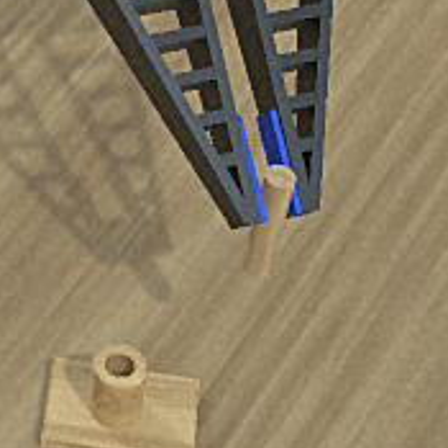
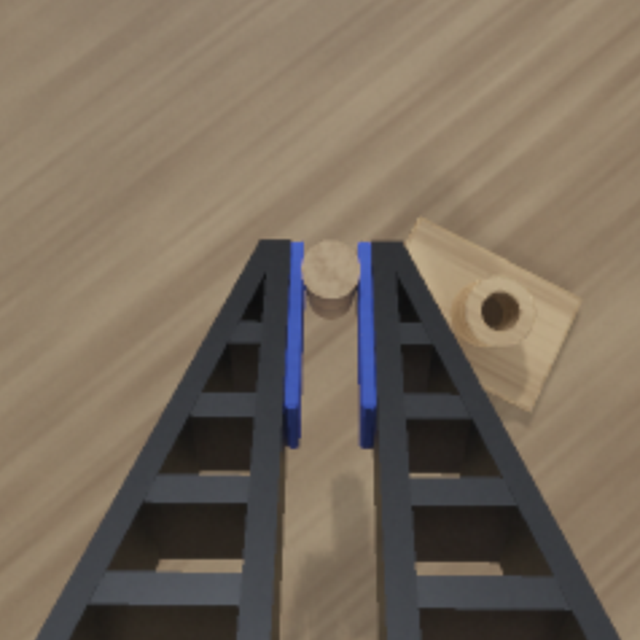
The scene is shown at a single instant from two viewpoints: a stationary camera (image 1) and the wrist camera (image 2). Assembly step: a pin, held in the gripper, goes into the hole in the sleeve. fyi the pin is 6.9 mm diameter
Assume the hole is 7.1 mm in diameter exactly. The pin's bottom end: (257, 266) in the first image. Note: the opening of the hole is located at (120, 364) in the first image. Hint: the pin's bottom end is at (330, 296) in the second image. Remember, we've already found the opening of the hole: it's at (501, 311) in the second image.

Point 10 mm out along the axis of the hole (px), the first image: (123, 338)
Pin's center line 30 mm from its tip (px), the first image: (278, 183)
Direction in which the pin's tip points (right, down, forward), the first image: [0.00, 0.73, 0.68]
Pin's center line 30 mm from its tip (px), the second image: (330, 272)
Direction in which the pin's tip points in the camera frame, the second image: [0.01, 0.22, 0.98]
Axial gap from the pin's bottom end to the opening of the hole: 28 mm
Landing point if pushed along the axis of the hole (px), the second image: (326, 303)
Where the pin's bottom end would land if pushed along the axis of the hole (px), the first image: (243, 340)
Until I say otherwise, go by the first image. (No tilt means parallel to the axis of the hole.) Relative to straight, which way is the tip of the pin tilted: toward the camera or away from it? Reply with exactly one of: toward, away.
away
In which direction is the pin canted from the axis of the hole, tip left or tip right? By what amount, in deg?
Left, 2.8°
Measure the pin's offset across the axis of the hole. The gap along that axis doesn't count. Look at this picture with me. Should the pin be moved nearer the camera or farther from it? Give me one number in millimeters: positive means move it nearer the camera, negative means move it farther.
+15 mm
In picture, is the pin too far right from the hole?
Yes
